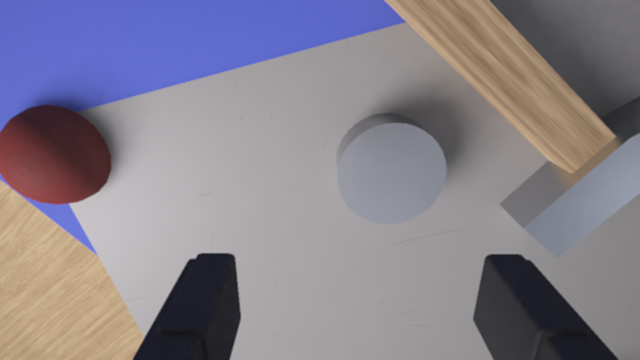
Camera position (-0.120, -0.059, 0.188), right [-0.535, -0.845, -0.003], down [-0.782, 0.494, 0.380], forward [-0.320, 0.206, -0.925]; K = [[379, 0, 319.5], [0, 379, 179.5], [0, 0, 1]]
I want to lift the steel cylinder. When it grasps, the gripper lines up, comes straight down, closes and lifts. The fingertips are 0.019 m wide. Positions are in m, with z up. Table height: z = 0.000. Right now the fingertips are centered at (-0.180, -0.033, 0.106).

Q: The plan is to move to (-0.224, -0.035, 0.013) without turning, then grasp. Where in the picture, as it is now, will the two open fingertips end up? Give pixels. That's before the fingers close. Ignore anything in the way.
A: (327, 231) and (446, 231)

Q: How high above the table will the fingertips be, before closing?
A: 0.013 m

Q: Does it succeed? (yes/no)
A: no

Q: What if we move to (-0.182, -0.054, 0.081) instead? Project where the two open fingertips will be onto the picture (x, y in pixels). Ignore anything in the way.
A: (312, 213) and (512, 214)

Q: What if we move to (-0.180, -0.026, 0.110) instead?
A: (214, 309) and (458, 310)

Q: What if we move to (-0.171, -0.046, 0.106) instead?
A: (258, 242) and (510, 243)
